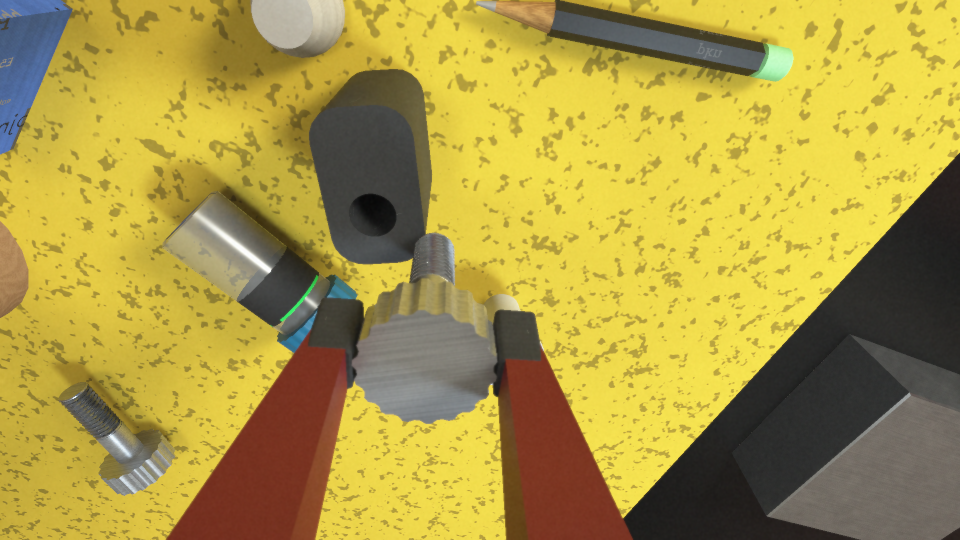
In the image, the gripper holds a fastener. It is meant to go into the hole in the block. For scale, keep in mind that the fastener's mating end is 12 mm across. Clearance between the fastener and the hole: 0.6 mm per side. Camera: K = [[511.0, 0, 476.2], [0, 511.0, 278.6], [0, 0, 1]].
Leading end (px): [434, 250]
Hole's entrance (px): [372, 215]
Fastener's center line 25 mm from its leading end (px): [431, 295]
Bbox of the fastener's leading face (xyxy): [414, 232, 454, 267]
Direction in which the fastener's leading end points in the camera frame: [-0.04, -0.49, 0.87]
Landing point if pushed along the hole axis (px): [434, 247]

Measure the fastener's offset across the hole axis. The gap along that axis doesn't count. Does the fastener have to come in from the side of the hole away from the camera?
Yes

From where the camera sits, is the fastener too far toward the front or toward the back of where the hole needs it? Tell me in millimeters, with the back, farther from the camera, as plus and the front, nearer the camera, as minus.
+6.1 mm

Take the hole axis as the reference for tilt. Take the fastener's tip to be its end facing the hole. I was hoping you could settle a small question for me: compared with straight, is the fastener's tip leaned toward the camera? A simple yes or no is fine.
No
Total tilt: 2.8°
